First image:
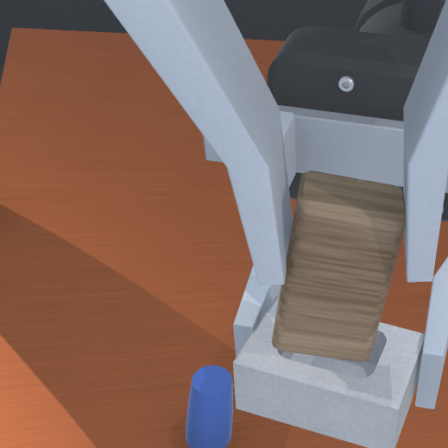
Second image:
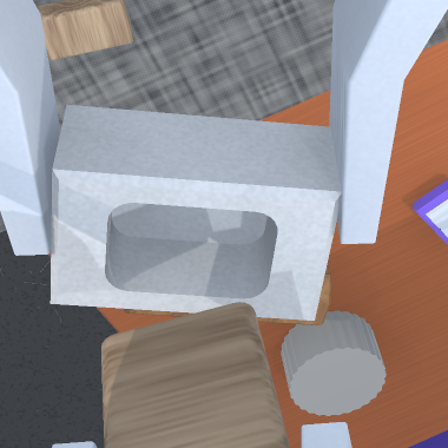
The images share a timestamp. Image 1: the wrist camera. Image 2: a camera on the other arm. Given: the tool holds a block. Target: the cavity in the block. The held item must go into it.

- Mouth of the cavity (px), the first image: [332, 343]
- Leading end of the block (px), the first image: [321, 337]
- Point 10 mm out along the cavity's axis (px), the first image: [334, 310]
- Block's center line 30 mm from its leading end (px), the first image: [349, 214]
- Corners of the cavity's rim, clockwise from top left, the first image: [299, 309], [390, 333], [369, 381], [272, 354]
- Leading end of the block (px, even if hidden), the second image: [185, 353]
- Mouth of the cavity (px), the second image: [190, 252]
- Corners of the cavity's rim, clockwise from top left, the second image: [108, 200], [281, 213], [265, 300], [103, 289]
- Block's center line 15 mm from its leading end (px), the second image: [198, 437]
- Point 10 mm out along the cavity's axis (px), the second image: [188, 305]
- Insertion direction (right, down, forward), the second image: [-0.04, -0.56, 0.83]
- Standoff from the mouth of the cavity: 10.0 mm
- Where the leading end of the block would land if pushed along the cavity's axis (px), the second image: [187, 299]
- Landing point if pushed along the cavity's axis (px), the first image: [320, 371]
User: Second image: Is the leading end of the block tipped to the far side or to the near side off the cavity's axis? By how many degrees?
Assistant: Far side, 7°
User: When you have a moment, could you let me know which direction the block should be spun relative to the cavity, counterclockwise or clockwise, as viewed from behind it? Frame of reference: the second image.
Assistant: Clockwise
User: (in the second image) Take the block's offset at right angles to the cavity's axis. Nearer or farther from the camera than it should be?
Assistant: farther
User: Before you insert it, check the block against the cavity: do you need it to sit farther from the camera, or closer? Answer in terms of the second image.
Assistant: Closer
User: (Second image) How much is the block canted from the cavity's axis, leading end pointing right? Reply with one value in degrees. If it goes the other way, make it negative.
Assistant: -7
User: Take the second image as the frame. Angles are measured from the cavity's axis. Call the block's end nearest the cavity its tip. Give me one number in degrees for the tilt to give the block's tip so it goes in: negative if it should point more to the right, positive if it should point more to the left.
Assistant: -7°
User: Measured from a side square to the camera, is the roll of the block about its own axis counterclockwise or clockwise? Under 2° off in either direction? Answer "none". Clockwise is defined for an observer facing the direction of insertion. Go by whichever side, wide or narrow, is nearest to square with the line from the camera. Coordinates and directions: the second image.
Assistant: Counterclockwise
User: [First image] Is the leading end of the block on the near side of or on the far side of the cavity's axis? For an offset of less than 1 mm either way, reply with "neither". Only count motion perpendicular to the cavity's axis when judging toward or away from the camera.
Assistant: Near side
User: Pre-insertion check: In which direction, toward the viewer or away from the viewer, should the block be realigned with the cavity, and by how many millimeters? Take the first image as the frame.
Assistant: Away from the viewer, 8.2 mm
